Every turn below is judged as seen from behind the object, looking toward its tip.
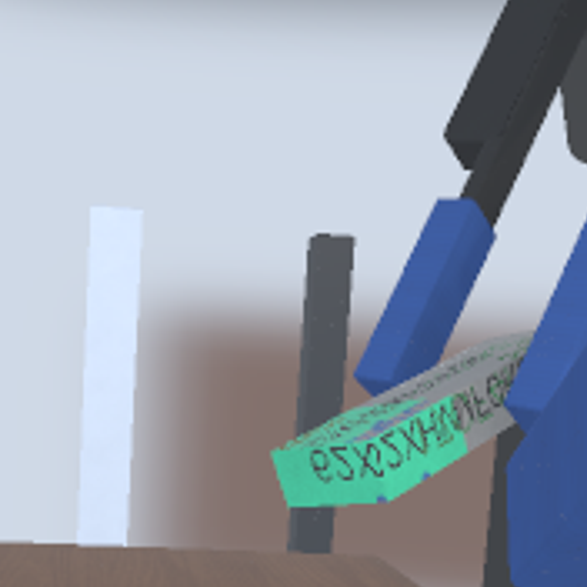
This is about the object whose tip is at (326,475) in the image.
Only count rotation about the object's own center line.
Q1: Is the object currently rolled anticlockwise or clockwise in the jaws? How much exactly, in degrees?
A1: clockwise, 17 deg
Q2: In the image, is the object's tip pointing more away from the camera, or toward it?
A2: toward
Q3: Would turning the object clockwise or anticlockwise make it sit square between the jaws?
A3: anticlockwise
